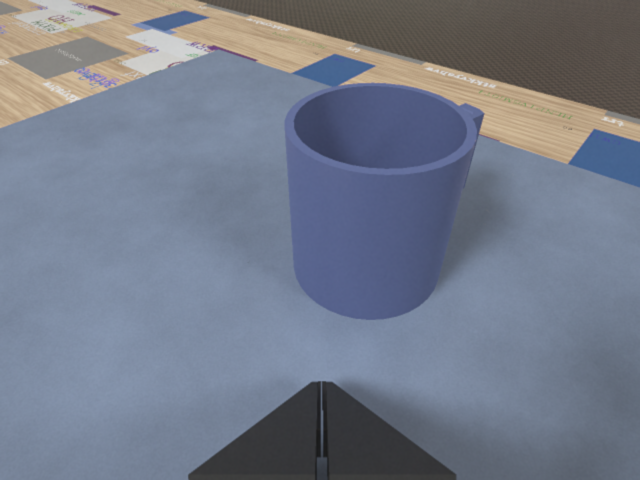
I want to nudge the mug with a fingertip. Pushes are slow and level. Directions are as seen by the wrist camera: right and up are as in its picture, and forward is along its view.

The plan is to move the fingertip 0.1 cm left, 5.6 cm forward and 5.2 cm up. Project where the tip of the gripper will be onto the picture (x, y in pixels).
[319, 244]

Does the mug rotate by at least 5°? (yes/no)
yes
